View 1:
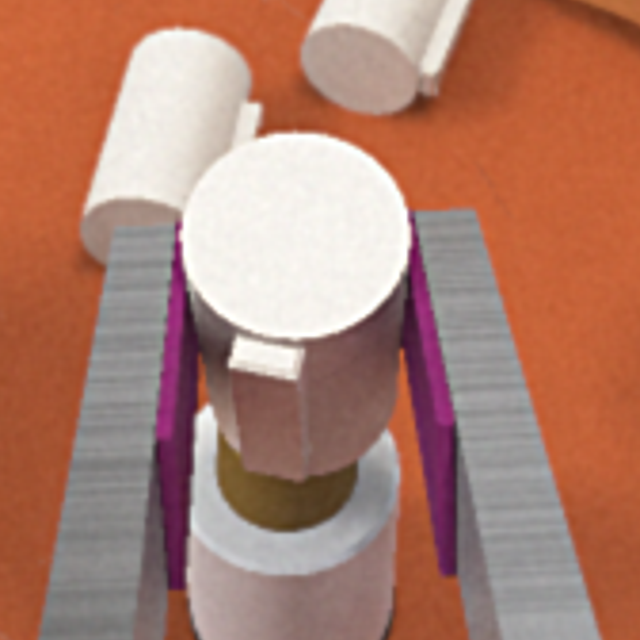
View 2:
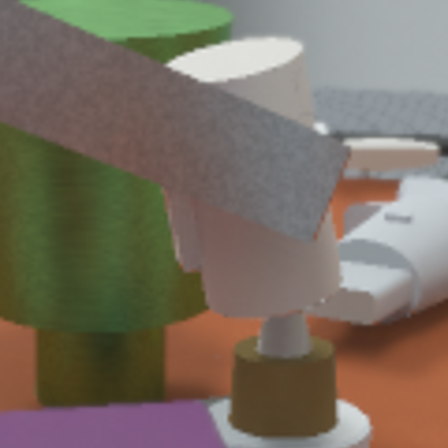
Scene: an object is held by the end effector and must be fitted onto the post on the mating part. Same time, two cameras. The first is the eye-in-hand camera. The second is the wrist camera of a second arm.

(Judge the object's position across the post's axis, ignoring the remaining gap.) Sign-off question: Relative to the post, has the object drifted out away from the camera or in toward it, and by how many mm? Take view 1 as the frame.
In toward the camera, 2 mm
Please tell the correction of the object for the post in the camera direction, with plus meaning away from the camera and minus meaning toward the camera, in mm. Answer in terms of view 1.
+2 mm
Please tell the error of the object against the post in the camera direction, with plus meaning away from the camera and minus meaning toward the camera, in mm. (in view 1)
-2 mm
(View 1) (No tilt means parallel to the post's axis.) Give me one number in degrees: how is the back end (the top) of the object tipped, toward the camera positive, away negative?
+11°
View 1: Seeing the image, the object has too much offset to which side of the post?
The right
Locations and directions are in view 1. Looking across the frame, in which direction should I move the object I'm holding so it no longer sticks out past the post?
To the left.
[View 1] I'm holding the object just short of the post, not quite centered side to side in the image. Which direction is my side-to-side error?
Rightward.
